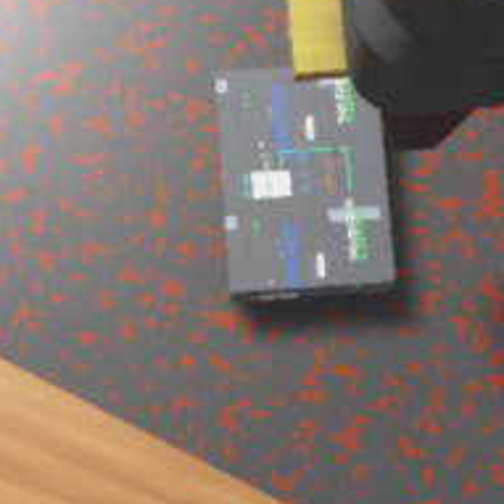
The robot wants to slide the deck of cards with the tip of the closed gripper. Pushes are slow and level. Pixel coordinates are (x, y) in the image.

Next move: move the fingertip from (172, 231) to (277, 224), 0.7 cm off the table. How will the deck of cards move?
It slides, and turns counterclockwise by about 15° (seen from above).
